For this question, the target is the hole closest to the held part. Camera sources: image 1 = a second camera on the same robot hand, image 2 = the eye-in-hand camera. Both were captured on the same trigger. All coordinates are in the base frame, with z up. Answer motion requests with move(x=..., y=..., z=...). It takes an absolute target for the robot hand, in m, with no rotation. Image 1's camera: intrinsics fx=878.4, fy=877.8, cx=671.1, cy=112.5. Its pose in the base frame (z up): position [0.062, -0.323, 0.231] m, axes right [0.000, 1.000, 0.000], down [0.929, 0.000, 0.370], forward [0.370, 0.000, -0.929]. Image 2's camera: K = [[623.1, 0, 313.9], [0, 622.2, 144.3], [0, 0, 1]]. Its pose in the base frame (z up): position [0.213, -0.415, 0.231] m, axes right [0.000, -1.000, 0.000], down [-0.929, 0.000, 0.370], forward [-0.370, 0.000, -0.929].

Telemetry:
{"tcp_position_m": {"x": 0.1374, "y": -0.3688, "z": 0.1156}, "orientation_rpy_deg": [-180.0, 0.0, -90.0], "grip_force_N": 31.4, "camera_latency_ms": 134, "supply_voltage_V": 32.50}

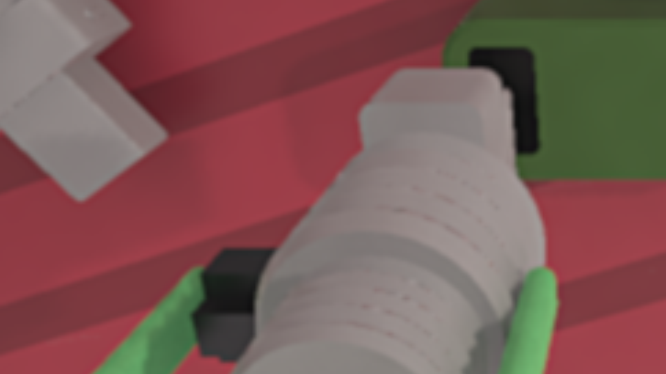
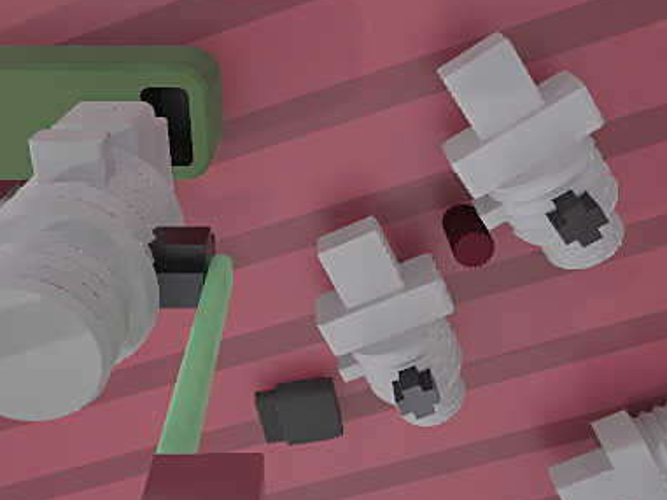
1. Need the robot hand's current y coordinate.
-0.3688 m

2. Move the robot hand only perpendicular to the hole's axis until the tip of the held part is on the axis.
move(x=0.1374, y=-0.3688, z=0.1156)
